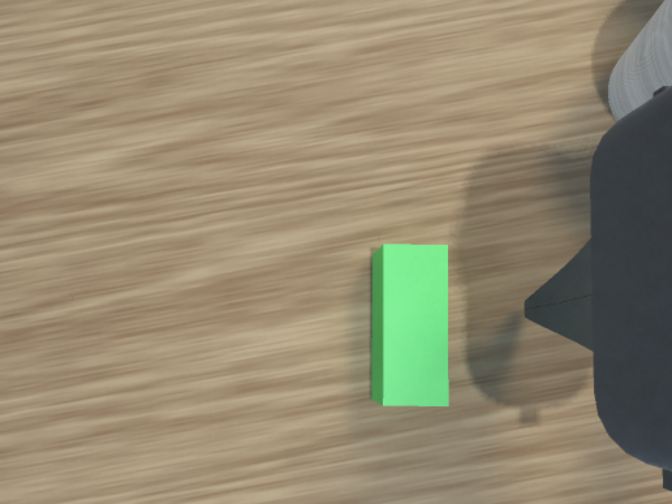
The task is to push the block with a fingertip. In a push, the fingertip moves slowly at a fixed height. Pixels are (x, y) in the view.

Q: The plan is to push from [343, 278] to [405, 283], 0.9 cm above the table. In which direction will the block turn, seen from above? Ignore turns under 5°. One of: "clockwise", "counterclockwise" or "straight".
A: clockwise
